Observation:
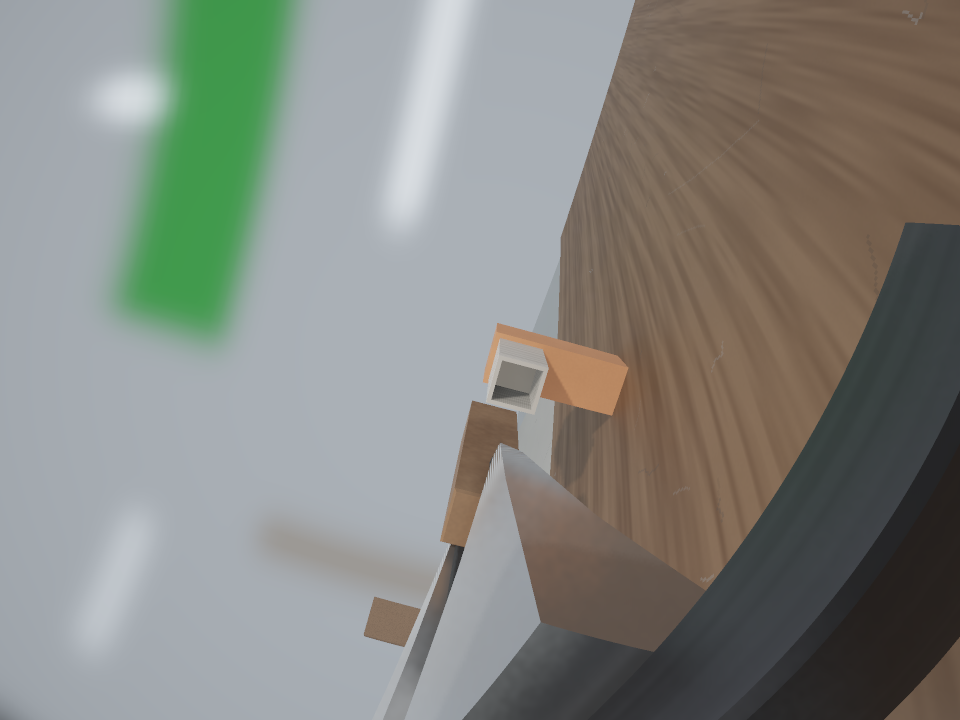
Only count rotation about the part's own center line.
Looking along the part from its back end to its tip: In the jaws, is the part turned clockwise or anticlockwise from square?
Anticlockwise

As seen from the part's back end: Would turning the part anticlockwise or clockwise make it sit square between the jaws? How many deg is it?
9° clockwise
